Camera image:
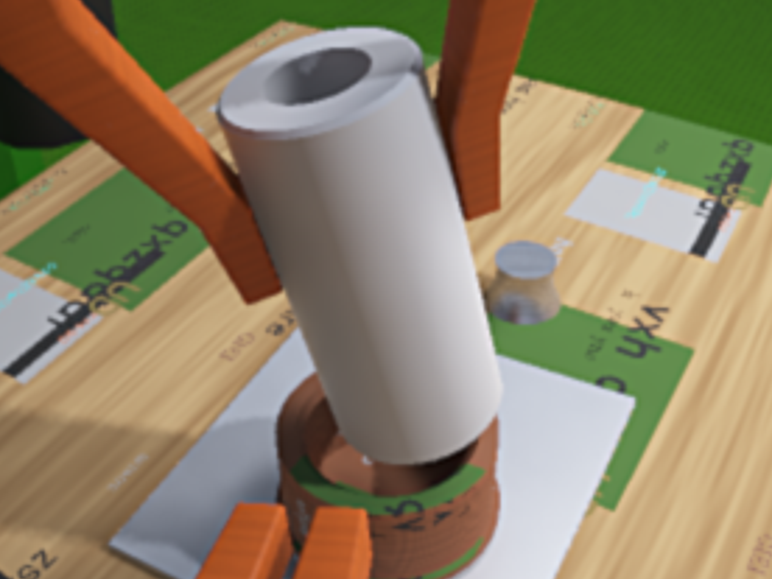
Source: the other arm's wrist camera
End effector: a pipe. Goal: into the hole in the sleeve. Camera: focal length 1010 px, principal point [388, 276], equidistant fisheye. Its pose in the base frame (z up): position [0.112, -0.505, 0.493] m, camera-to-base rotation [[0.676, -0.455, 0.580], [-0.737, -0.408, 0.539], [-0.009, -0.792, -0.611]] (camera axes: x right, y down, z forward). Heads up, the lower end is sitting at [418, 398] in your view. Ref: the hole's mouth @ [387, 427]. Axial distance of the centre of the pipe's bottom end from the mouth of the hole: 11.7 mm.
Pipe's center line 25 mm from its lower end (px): [393, 321]
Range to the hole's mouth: 24.8 cm
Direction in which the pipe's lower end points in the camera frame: [0.23, 0.76, 0.61]
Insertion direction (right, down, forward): [0.01, 0.79, 0.61]
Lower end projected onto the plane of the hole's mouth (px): [417, 433]
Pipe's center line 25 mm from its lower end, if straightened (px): [419, 317]
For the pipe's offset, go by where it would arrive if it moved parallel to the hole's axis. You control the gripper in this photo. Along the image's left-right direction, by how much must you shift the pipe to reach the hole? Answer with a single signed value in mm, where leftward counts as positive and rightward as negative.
+7.5 mm
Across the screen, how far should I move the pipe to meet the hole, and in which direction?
7.5 mm to the left
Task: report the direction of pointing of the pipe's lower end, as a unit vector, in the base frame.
[0.17, -0.15, -0.97]
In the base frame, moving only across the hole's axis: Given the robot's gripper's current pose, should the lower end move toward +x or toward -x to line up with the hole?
-x
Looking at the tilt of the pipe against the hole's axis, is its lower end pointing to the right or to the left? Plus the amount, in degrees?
13 deg right
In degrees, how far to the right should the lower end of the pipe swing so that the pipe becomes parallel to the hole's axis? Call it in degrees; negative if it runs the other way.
-13
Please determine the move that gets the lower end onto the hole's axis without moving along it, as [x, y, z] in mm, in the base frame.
[-3.5, 6.9, 0.0]
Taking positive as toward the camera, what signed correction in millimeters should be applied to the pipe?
-2.1 mm
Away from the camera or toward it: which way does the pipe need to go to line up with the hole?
away
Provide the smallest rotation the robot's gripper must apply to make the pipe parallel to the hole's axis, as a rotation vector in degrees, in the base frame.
[9, 10, 0]
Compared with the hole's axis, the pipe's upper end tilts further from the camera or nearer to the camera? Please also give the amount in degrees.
1 deg nearer
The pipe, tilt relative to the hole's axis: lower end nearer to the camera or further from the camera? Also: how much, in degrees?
1 deg further
